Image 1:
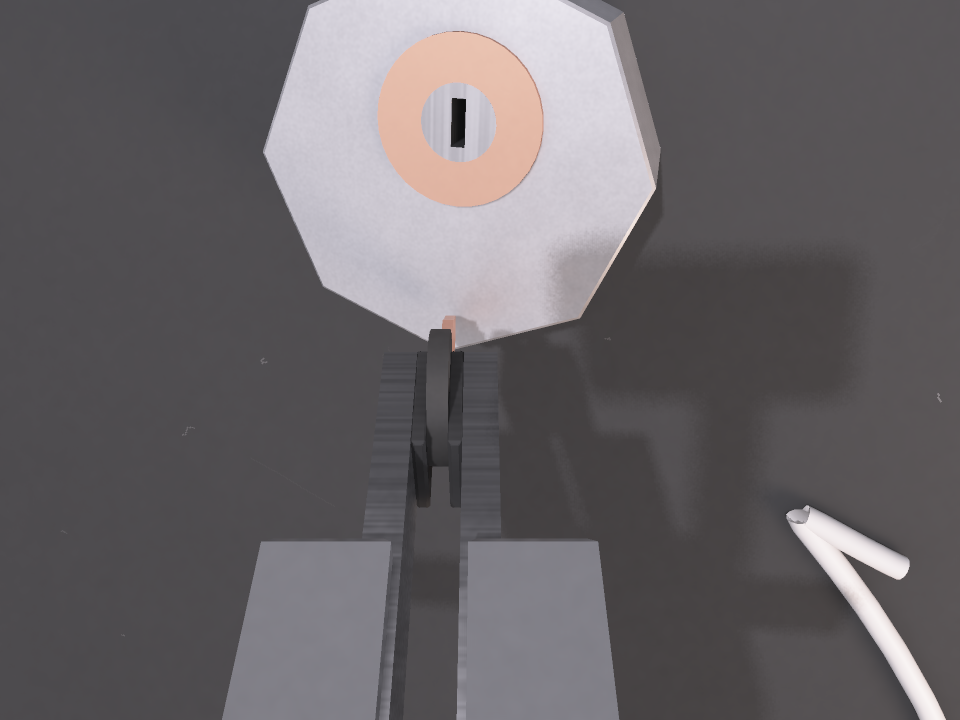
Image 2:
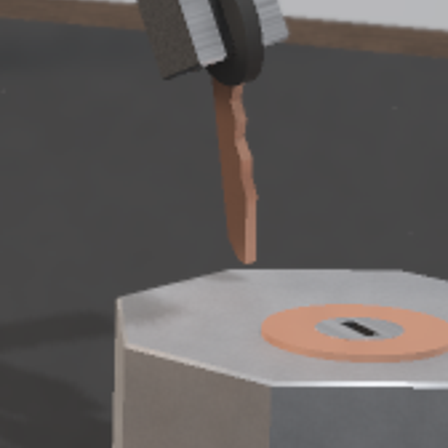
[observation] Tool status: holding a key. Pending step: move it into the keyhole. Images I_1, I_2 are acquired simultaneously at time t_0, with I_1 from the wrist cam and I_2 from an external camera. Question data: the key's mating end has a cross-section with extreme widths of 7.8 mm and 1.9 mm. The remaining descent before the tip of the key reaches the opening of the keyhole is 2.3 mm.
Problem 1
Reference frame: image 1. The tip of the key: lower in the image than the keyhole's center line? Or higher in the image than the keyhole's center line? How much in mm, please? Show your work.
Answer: Leading end at (450, 321), keyhole at (458, 123)
Gap along the axis ≈ 2.3 mm
Pushed straight in, it lands at (453, 316)
Its miss has a component of 193.7 px toward the bottom of the picture
Scale that way ≈ 5.16 px/mm
Offset = 193.7 / 5.16 = 37.5 mm
Answer: 37.5 mm lower

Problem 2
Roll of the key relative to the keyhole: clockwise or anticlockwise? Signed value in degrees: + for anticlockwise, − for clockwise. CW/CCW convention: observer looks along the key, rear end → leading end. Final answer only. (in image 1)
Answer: +3

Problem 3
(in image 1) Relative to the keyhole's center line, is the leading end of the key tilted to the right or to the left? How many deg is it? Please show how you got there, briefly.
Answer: Leading end at (450, 321)
50 mm back along its center line: (437, 417)
If it were straight, that would be at (361, 457)
The difference has a component of 75.0 px to the right
At about 6.9 px/mm, that's 75.0 / 6.9 = 10.9 mm
Its rear end leans asin(10.9 / 50) = 13° that way, so its leading end points to the left
Answer: 13 degrees left

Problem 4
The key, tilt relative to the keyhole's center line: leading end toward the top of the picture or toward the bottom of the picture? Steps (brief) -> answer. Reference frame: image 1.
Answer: Leading end at (450, 321)
50 mm back along its center line: (437, 417)
If it were straight, that would be at (361, 457)
The difference has a component of 42.8 px toward the top of the picture
At about 6.14 px/mm, that's 42.8 / 6.14 = 7.0 mm
Its rear end leans asin(7.0 / 50) = 8° that way, so its leading end points toward the bottom of the picture
Answer: Down

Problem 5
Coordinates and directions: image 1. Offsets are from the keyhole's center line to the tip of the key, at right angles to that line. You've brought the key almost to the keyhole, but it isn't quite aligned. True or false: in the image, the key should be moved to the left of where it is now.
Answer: False

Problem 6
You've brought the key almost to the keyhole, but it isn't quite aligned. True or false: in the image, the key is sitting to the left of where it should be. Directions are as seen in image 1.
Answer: True
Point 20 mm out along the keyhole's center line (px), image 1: (427, 145)
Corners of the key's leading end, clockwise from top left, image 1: (445, 315), (455, 315), (455, 327), (445, 327)
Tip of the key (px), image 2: (246, 260)
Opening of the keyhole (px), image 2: (359, 328)
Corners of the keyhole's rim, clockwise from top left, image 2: (338, 322), (353, 321), (380, 334), (366, 336)
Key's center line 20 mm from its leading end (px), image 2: (235, 150)
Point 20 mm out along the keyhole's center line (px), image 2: (364, 201)
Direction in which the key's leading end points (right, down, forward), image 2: [0.10, 0.93, 0.35]
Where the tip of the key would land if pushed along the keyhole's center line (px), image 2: (246, 273)
